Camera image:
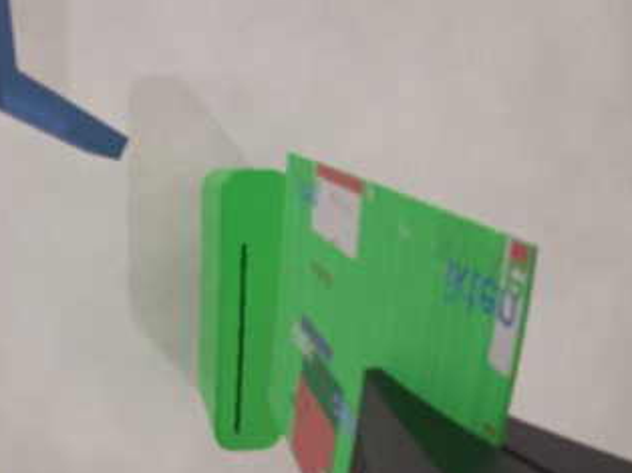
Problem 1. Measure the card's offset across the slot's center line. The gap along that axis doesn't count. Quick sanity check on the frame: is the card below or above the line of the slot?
Above
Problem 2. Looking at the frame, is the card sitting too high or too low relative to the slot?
Too high
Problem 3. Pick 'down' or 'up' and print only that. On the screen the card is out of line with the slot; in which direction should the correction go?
down
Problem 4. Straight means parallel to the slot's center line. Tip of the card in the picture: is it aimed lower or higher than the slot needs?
higher
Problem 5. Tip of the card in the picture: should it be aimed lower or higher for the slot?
lower
